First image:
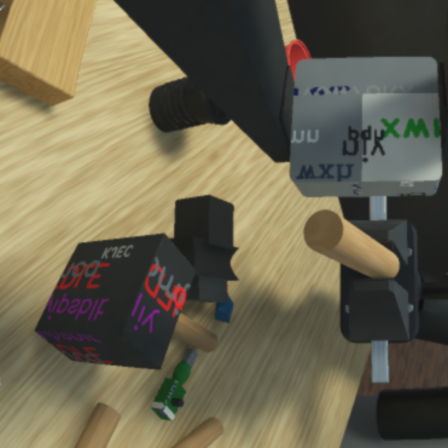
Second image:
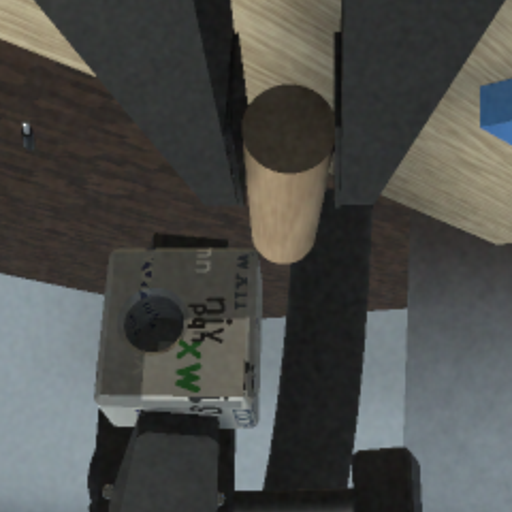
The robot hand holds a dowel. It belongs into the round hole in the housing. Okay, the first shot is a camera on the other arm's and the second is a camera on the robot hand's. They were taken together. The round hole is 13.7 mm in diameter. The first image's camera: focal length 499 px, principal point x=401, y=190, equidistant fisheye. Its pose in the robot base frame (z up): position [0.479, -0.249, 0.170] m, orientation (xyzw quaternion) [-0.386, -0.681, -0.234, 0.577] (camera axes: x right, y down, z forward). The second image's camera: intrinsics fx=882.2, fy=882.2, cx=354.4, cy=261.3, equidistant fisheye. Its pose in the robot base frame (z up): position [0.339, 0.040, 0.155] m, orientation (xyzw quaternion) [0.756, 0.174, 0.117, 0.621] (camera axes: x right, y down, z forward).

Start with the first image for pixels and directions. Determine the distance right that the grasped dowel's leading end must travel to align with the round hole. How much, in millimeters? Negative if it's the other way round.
23.2

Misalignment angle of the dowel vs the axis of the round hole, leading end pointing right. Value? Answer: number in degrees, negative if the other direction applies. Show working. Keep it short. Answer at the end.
Leading end at x=323, y=230
50 mm back along its center line: x=373, y=259
If it were straight, that would be at x=340, y=252
The difference has a component of 29.3 px right
At about 2.48 px/mm, that's 29.3 / 2.48 = 11.8 mm
Its tail end leans asin(11.8 / 50) = 14° that way, so its leading end points left
=> -14

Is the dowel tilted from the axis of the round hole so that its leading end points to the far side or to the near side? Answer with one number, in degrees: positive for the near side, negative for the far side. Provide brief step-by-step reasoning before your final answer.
Leading end at x=323, y=230
50 mm back along its center line: x=373, y=259
If it were straight, that would be at x=340, y=252
The difference has a component of 18.3 px to the near side
At about 2.47 px/mm, that's 18.3 / 2.47 = 7.4 mm
Its tail end leans asin(7.4 / 50) = 9° that way, so its leading end points to the far side
=> -9

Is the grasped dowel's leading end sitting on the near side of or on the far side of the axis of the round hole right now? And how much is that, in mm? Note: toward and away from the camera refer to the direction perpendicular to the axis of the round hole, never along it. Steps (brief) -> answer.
The first image: leading end at x=323, y=230, round hole at x=368, y=122
The second image: leading end at x=283, y=232, round hole at x=152, y=321
Let g be the gap along the axis, d the offset away from the first image's camera, and s the offset to the right in the first image
s ≈ -23.2 mm
In the first image it looks 30.8 mm out along the axis: 0.38 g - 0.9 d - 0.19 s = 30.8
In the second image it looks 5.1 mm out along the axis: 0.43 g + 0.65 d - 0.62 s = 5.1
Solving: g = 13.9 mm, d = -23.5 mm
=> 23.5 mm to the near side

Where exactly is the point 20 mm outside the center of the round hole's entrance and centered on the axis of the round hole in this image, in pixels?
x=371, y=145

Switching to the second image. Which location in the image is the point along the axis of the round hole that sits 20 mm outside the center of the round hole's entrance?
x=134, y=282

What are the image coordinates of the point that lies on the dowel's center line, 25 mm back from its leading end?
x=285, y=201

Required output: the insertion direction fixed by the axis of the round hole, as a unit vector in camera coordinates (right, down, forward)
[-0.02, 0.45, 0.89]

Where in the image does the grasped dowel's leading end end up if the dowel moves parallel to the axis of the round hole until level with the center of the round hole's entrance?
x=286, y=261

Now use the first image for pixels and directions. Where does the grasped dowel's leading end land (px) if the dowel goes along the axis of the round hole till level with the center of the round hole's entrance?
x=316, y=222

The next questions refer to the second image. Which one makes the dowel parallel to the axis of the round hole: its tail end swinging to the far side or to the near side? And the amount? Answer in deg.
16° to the far side

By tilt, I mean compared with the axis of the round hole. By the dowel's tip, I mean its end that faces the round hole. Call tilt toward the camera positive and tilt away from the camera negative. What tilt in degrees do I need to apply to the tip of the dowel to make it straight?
+16°

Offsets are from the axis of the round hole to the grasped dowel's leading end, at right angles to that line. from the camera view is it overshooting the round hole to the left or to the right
to the right

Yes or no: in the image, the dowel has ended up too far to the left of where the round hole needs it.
No
